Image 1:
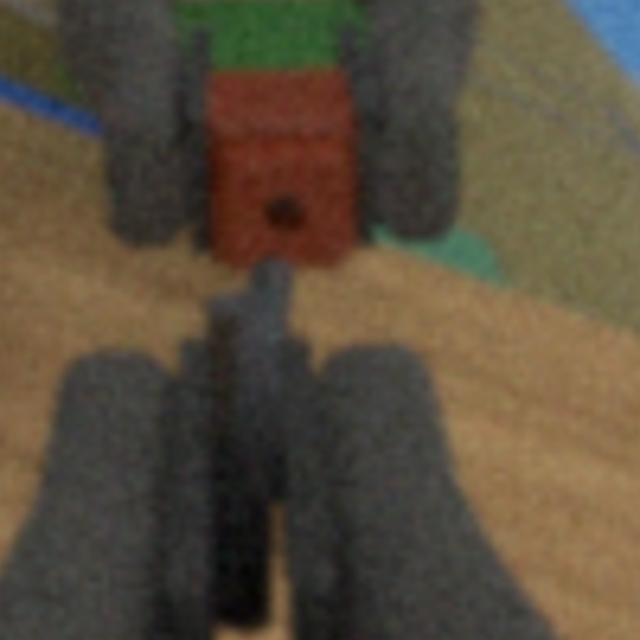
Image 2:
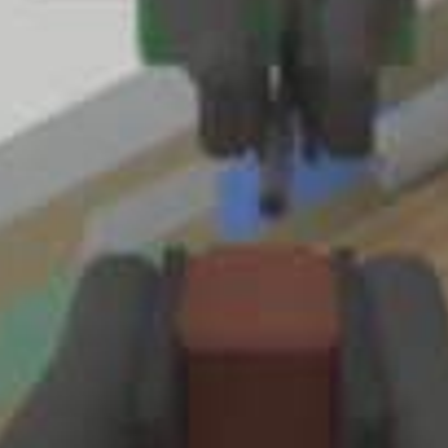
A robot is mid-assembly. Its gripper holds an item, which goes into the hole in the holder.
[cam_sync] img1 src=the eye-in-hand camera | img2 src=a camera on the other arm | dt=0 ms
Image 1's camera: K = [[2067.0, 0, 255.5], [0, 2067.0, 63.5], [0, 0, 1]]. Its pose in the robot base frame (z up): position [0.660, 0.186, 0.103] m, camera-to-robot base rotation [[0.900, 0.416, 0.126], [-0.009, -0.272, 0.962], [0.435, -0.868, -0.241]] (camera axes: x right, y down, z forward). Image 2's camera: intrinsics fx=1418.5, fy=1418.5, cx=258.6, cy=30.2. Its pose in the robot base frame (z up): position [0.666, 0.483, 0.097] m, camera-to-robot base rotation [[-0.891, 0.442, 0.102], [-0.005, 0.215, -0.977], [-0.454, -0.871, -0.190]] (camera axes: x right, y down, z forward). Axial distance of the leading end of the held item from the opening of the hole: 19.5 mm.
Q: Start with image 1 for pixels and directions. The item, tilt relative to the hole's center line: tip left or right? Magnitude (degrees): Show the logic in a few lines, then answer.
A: Tip at (272, 276)
30 mm back along its center line: (256, 445)
If it were straight, that would be at (282, 447)
The difference has a component of 25.1 px left
At about 15.73 px/mm, that's 25.1 / 15.73 = 1.6 mm
Its rear end leans asin(1.6 / 30) = 3° that way, so its tip points right
Answer: right, 3°
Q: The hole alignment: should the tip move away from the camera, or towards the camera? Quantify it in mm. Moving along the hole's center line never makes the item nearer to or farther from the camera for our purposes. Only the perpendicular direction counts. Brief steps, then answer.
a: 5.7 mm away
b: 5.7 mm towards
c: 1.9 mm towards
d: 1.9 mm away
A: Image 1: tip at (272, 276), hole at (284, 215)
Image 2: tip at (272, 206), hole at (259, 294)
Let g be the gap along the axis, d the offset away from image 1's camera, and s the offset to the right in image 1
s ≈ -1.4 mm
In image 1 it looks 4.7 mm out along the axis: 0.33 g + 0.94 d + 0.01 s = 4.7
In image 2 it looks 9.5 mm out along the axis: 0.4 g - 0.92 d + 0.04 s = 9.5
Solving: g = 19.6 mm, d = -1.9 mm
Answer: d
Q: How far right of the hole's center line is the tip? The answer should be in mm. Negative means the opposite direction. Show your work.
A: Tip at (272, 276), hole at (284, 215)
Gap along the axis ≈ 19.5 mm
Pushed straight in, it lands at (267, 195)
Its miss has a component of 16.0 px left
Scale that way ≈ 11.52 px/mm
Offset = 16.0 / 11.52 = 1.4 mm
Answer: -1.4
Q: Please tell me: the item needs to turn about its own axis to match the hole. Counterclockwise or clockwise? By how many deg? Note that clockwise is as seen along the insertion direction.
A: Can't tell exactly from this view: probably between 9° clockwise and 19° counterclockwise. I'd look again from closer, or from another side.
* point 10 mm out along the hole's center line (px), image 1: (287, 255)
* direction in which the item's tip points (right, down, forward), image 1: [0.04, -0.26, 0.97]
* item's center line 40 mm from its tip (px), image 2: (285, 103)
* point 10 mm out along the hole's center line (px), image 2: (259, 254)
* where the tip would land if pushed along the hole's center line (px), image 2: (274, 276)
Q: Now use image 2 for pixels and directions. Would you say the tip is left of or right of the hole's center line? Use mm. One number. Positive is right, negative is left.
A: 1.5
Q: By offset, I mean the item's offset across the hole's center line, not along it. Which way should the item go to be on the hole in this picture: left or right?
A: left
